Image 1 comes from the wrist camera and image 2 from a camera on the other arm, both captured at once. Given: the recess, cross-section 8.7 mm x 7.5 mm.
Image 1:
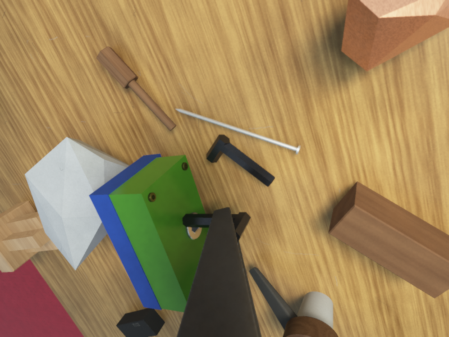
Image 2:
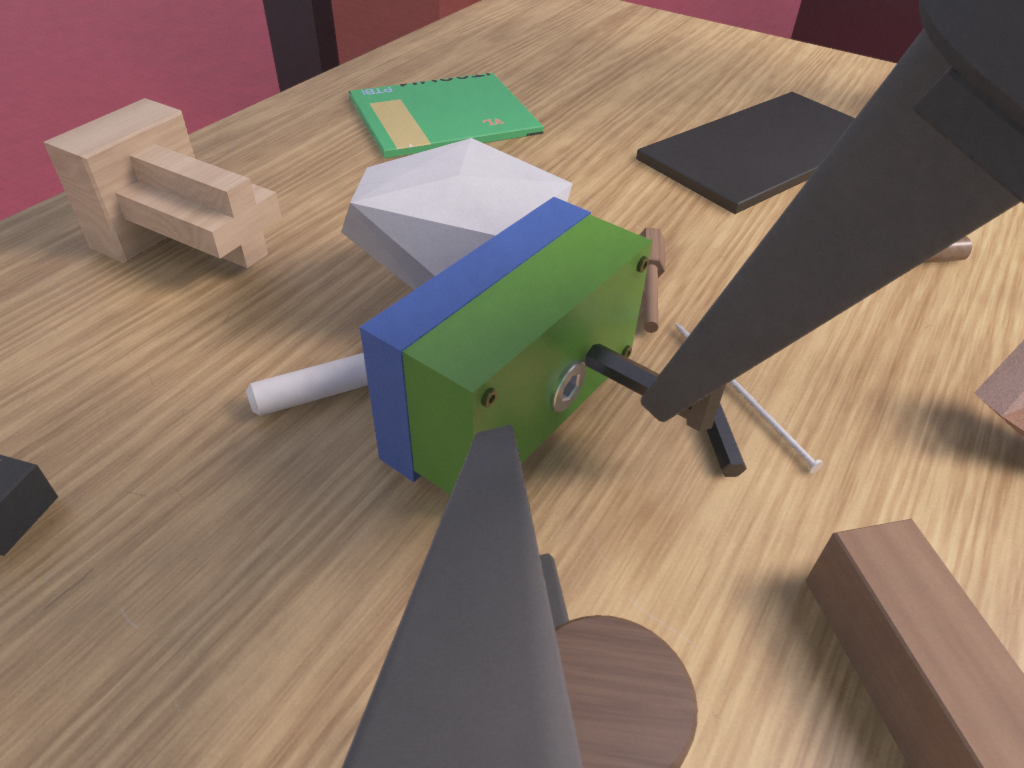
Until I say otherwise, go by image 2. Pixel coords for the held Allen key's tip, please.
(591, 353)
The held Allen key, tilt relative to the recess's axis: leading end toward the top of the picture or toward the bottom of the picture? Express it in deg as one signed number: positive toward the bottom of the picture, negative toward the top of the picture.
-0.4
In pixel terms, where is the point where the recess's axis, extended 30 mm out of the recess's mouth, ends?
(658, 435)
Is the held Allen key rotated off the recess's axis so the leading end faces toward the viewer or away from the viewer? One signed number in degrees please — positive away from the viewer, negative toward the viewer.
0.4
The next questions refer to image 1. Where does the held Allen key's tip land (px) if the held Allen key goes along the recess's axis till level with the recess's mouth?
(185, 220)
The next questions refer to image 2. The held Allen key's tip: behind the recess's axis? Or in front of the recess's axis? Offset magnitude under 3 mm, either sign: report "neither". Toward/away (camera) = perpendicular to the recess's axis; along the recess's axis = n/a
neither
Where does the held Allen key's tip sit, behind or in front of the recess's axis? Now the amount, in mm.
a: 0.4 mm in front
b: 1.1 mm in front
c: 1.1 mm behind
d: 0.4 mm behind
c
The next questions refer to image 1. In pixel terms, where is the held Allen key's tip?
(185, 220)
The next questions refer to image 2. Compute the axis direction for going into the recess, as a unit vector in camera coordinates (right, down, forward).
[-0.79, -0.45, 0.42]
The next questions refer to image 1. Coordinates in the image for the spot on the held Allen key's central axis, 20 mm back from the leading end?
(214, 220)
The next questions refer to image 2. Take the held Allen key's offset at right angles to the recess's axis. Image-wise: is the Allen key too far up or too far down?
Too far up
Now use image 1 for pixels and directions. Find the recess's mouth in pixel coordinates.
(195, 225)
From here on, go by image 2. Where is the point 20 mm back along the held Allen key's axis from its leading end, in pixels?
(648, 383)
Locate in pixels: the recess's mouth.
(571, 387)
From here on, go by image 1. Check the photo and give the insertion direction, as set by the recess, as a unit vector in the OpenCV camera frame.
[-0.89, 0.06, 0.46]
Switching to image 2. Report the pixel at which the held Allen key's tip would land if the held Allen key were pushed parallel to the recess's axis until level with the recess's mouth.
(590, 353)
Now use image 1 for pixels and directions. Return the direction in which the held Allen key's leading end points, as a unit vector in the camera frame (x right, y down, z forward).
[-0.89, 0.06, 0.46]
